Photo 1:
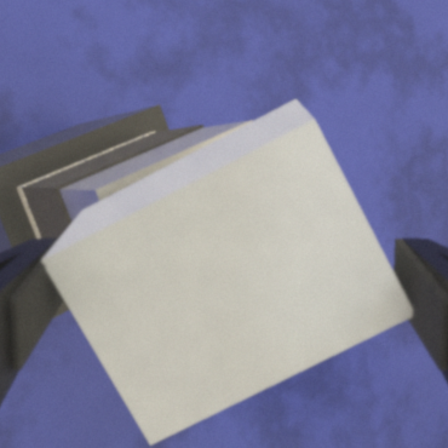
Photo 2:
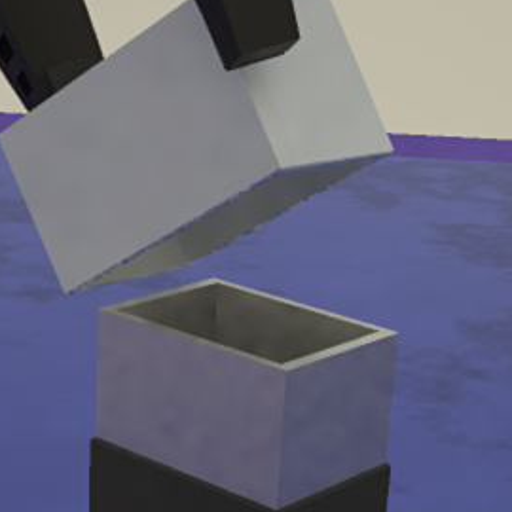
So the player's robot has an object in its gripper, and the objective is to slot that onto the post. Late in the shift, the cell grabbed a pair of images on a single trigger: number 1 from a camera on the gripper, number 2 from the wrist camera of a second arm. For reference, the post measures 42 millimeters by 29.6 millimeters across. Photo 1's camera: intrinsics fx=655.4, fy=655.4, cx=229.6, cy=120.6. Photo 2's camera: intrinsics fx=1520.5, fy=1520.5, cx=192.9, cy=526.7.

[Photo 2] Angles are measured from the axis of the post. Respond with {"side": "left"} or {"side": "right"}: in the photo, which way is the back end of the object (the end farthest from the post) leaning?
{"side": "left"}
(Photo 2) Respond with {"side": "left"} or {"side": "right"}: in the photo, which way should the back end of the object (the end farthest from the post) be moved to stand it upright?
{"side": "right"}
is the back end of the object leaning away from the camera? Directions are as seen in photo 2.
yes
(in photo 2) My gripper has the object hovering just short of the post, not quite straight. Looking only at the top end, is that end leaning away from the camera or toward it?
Away from the camera.
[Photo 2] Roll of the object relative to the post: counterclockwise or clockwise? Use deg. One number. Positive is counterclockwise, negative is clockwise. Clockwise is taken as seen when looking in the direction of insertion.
9
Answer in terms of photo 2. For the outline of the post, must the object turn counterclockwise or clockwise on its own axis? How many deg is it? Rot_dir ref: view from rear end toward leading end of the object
Clockwise, 9°
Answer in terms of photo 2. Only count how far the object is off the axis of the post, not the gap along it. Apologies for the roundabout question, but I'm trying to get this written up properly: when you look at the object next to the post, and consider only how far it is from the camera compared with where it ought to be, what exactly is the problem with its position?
It's too far from the camera
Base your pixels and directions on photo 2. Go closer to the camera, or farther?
Closer.
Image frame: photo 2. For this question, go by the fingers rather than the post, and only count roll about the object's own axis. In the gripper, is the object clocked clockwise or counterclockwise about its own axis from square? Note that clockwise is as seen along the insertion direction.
Counterclockwise
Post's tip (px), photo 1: x=202, y=213
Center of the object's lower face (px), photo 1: x=229, y=231
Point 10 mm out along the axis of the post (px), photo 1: x=225, y=215
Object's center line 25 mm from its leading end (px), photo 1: x=229, y=278
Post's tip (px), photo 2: x=246, y=320
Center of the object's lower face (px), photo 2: x=229, y=224
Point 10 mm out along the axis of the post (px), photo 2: x=250, y=262
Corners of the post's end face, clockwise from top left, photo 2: x=98, y=308, x=213, y=277, x=398, y=332, x=286, y=370
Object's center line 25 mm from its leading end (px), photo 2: x=170, y=84
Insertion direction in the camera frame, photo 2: [-0.04, 0.90, 0.43]
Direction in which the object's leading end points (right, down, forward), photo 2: [0.39, 0.92, 0.02]
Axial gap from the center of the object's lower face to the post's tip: 16.1 mm
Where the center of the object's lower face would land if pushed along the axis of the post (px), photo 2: x=224, y=317
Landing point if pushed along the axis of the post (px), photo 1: x=191, y=227
